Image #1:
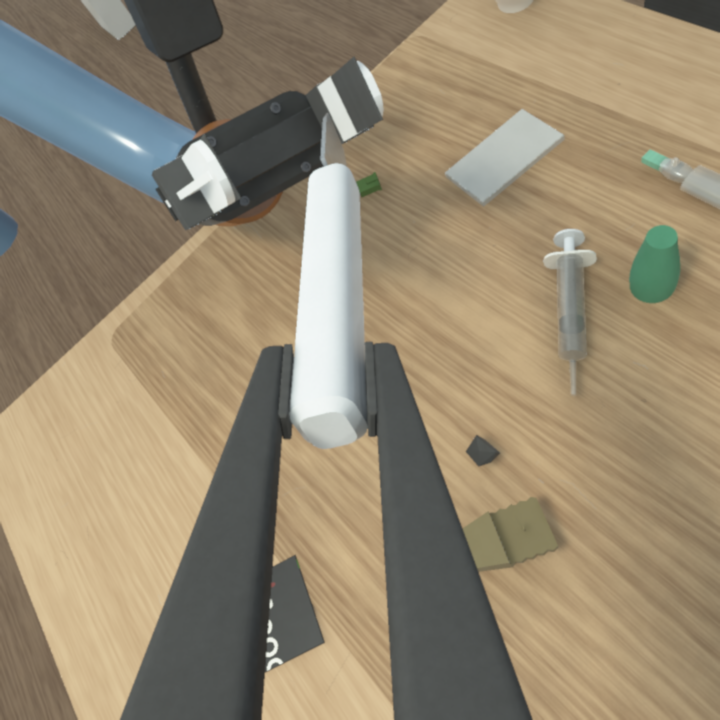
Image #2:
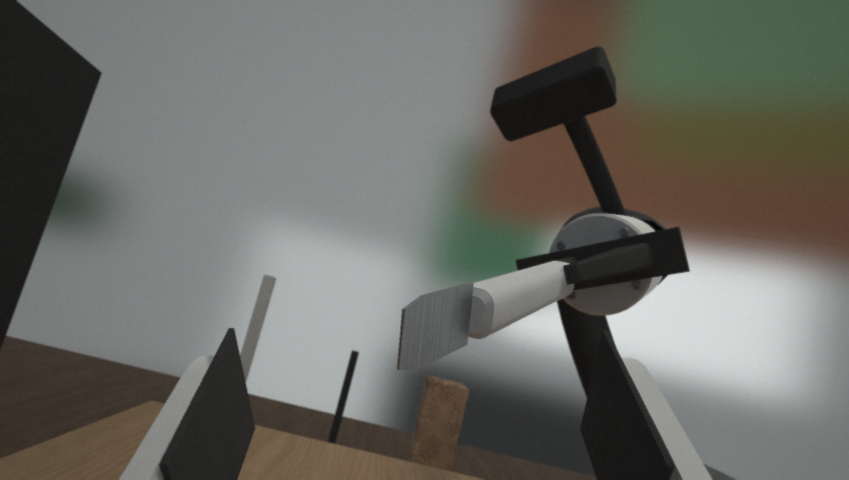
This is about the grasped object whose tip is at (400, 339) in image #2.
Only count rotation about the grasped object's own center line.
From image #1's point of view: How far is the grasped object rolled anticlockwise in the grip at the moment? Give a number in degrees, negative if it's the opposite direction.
+20
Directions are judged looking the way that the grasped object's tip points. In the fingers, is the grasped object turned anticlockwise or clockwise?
Anticlockwise
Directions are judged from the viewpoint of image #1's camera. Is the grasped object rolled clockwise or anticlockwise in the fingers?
Anticlockwise
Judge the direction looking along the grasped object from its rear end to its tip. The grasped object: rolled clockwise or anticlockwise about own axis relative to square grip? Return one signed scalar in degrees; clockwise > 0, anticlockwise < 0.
-20
